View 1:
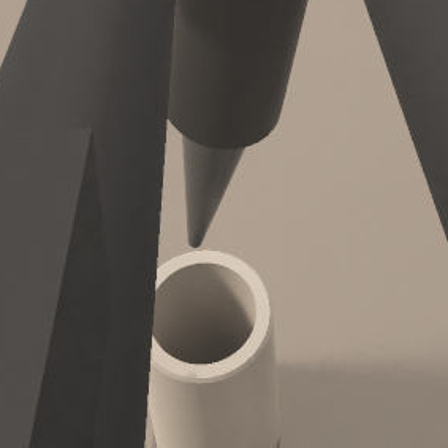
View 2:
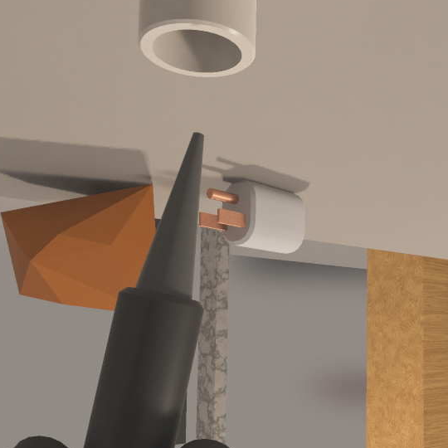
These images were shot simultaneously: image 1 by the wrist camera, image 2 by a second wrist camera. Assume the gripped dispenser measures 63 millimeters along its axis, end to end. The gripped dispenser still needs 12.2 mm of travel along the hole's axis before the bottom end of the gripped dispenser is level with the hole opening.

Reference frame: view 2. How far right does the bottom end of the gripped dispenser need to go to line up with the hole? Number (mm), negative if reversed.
0
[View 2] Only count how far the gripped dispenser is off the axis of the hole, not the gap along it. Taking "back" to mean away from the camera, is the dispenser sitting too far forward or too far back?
too far back
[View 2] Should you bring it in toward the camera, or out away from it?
In toward the camera
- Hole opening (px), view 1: [202, 311]
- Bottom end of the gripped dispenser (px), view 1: [194, 241]
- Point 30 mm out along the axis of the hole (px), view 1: [183, 161]
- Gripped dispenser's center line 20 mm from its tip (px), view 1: [214, 137]
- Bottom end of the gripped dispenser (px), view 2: [198, 134]
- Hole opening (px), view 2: [197, 52]
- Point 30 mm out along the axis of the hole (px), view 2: [192, 246]
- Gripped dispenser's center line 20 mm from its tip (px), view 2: [171, 259]
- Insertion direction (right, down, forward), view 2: [0.01, -1.00, 0.07]
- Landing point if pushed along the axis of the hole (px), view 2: [200, 58]
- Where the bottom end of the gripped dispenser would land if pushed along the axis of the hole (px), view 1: [202, 297]
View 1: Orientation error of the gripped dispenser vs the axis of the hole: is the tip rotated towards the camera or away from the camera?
Away
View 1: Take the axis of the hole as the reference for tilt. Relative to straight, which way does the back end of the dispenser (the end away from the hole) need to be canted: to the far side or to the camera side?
Far side
